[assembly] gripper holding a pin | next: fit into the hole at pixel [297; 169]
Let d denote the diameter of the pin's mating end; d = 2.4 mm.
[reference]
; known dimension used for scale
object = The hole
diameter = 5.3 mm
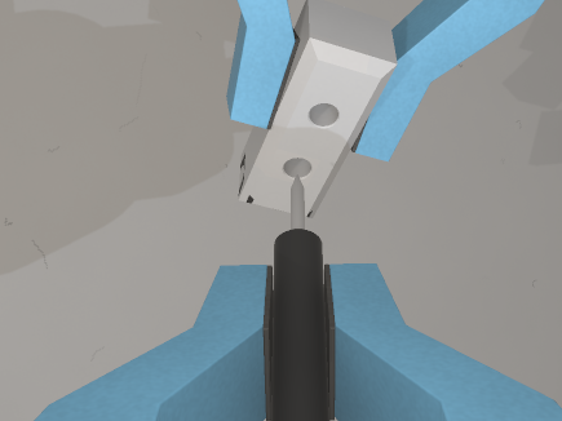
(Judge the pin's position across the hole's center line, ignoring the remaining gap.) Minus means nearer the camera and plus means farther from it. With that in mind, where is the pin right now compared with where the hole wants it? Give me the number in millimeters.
-7.2 mm
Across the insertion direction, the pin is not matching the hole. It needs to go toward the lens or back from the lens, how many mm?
Back from the lens, 7.2 mm.
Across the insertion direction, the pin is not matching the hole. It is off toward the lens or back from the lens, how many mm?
Toward the lens, 7.2 mm.
